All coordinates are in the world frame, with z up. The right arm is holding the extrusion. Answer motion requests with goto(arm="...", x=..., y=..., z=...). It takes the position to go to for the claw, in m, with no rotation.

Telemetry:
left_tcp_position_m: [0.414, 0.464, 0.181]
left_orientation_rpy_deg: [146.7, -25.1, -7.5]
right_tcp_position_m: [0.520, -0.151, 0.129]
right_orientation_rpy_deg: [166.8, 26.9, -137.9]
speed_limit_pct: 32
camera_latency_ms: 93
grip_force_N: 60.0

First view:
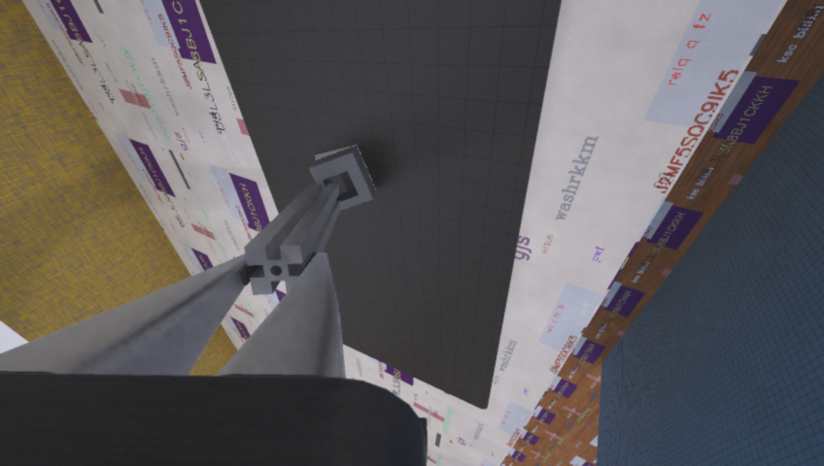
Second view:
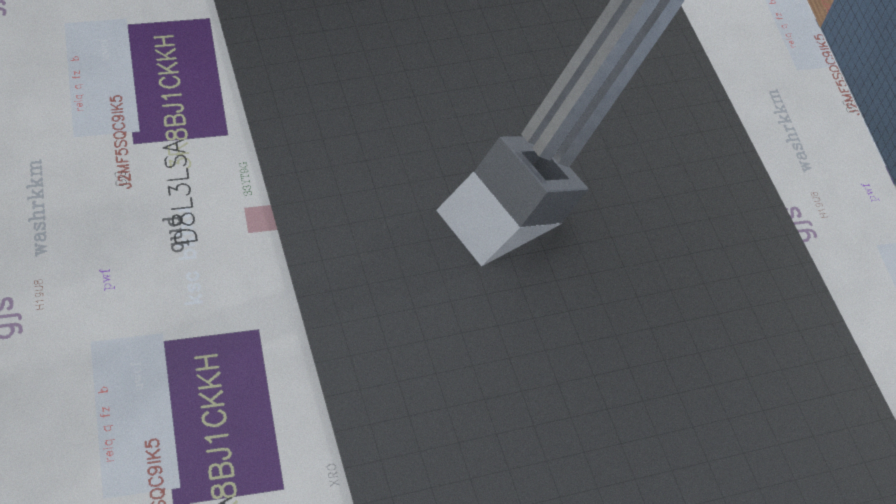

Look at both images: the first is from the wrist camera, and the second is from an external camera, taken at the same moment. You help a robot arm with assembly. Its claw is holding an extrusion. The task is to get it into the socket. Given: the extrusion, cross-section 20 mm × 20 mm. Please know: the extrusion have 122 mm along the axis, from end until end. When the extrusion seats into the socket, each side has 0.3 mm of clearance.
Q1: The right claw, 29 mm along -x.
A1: goto(arm="right", x=0.491, y=-0.151, z=0.129)
